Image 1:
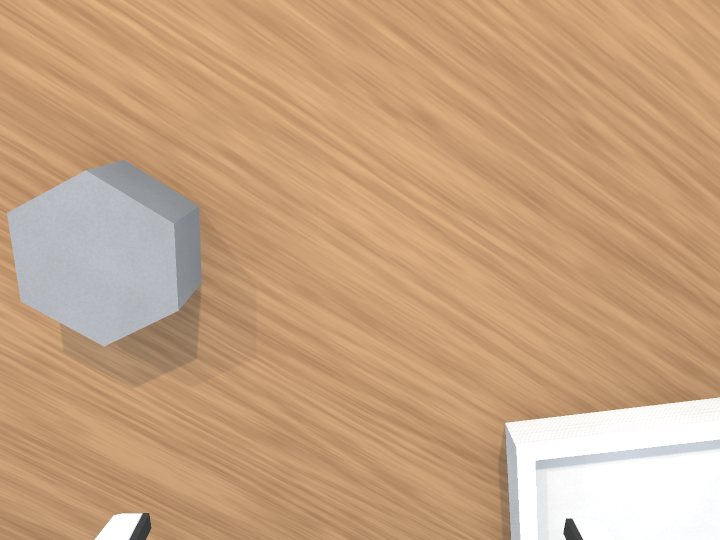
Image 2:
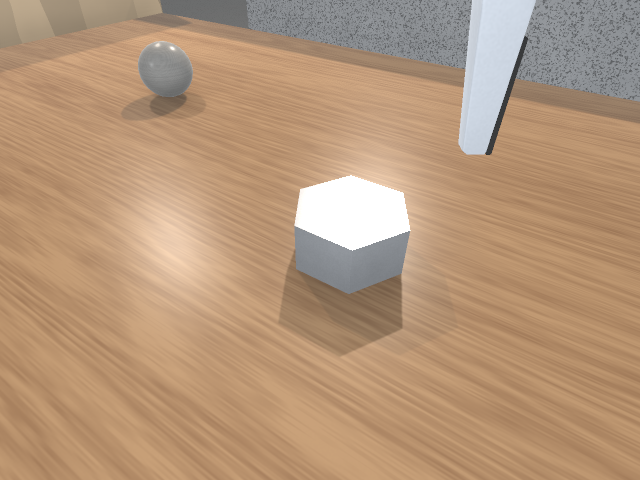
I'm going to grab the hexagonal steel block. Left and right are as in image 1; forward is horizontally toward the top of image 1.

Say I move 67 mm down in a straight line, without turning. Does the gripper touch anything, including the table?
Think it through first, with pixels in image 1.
Path of the gripper's tip: (358, 522) to (357, 376)
Height above the table: 79 mm to 12 mm
Nothing is in the way.
Answer: No
